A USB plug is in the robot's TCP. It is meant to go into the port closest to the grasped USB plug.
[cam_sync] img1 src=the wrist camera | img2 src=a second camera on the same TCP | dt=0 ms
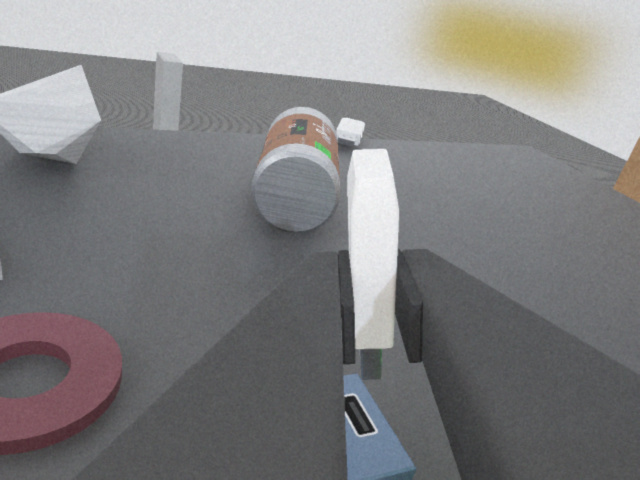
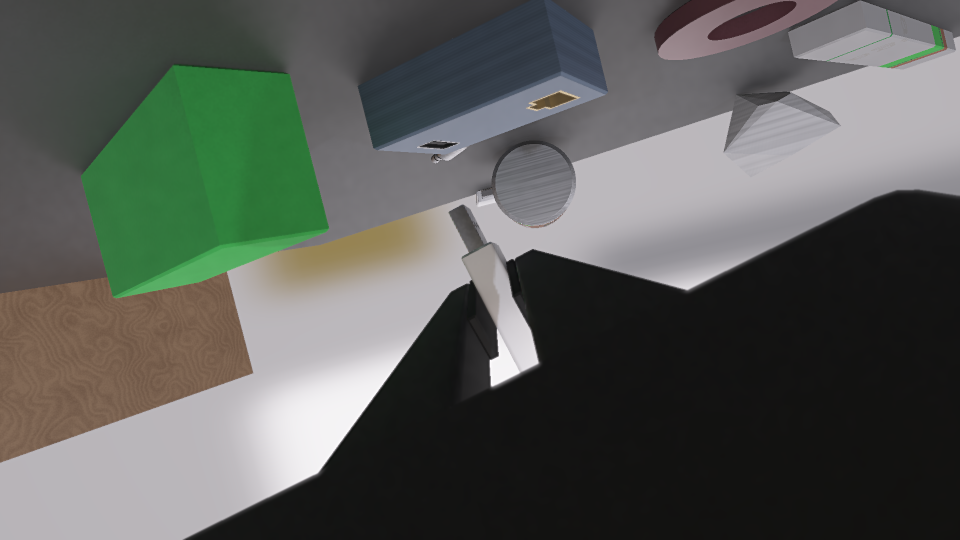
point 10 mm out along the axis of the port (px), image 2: [448, 181]
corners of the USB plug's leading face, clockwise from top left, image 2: [447, 212], [463, 203], [469, 208], [455, 215]
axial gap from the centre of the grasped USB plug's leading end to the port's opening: 18.2 mm
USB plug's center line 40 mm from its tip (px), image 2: [528, 344]
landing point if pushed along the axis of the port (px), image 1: [352, 415]

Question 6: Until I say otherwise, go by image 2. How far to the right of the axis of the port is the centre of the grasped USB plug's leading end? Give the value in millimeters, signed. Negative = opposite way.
1.0
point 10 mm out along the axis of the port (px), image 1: [365, 386]

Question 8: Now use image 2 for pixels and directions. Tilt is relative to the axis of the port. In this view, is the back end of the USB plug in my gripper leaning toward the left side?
No

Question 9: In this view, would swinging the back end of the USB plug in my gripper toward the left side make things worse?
No
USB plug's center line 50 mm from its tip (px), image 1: [371, 166]
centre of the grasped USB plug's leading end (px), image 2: [459, 210]
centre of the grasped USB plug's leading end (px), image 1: [369, 361]

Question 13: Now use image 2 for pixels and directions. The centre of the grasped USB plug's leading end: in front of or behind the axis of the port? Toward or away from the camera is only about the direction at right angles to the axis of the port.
in front

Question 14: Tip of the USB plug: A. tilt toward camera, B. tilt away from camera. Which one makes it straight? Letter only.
A

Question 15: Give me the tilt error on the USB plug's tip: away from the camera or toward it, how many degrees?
Away from the camera, 4.3°
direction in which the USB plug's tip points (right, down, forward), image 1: [0.04, 0.85, 0.53]

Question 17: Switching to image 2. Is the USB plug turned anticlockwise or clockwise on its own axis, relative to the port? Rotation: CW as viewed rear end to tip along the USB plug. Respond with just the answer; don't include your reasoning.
clockwise

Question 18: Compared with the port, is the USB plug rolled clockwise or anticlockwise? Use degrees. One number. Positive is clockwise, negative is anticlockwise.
23.4
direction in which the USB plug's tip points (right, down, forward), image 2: [-0.46, -0.89, 0.05]
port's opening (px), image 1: [356, 414]
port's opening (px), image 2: [438, 145]
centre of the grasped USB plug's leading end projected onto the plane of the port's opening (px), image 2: [442, 143]
